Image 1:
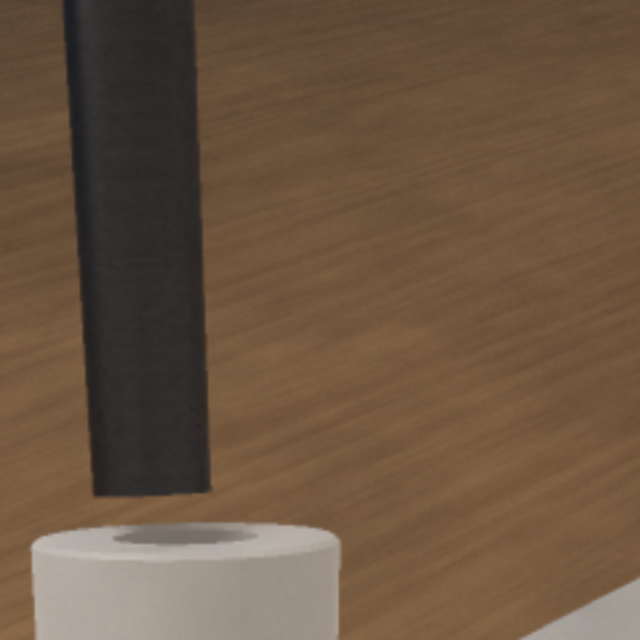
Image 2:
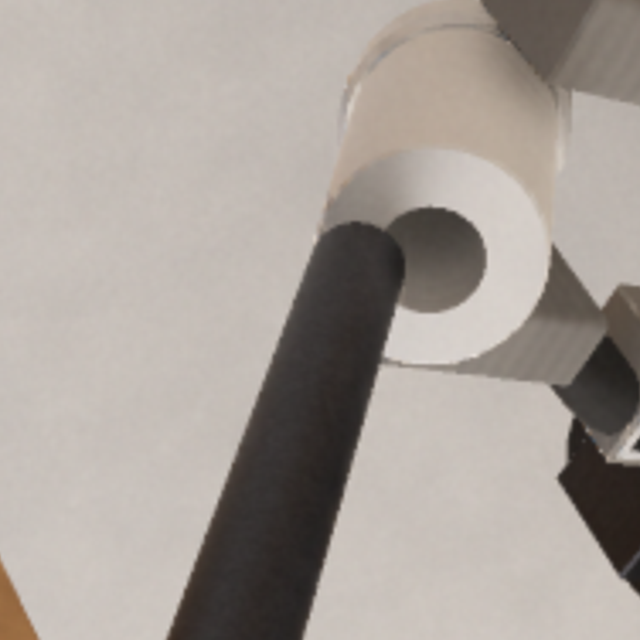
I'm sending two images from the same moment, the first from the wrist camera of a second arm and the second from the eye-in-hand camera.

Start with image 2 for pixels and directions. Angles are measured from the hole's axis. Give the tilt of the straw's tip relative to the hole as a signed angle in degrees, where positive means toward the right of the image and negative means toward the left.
+2°
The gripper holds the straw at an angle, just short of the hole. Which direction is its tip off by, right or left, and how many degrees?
Right, 2 degrees
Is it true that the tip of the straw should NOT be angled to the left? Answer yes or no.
no
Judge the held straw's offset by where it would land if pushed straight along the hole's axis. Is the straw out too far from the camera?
Yes
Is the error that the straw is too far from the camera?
Yes
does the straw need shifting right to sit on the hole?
yes
